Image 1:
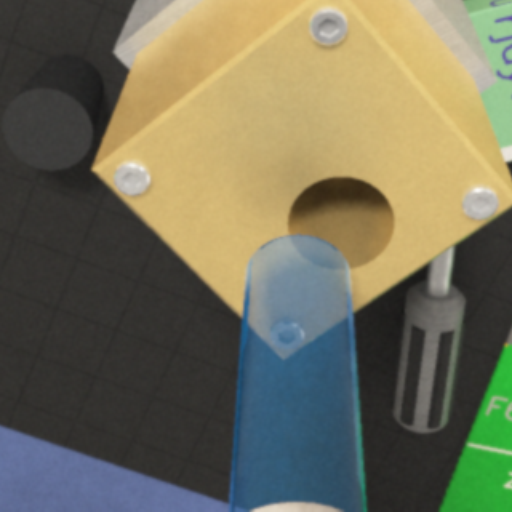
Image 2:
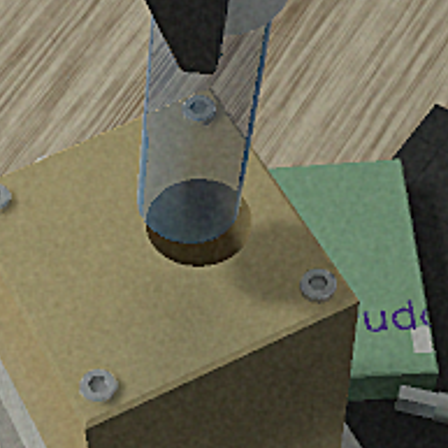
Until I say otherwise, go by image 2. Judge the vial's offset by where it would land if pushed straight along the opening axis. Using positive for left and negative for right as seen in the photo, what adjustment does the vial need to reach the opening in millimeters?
-1.8 mm

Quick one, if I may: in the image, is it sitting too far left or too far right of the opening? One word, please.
left

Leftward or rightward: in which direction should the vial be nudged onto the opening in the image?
Rightward

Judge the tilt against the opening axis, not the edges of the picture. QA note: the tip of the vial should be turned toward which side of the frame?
Right

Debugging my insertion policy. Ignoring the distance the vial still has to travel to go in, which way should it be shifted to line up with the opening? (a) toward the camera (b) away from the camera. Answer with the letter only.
b

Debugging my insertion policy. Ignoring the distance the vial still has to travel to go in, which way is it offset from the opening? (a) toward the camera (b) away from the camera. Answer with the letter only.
a

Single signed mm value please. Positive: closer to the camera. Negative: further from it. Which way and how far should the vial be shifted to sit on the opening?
-7.7
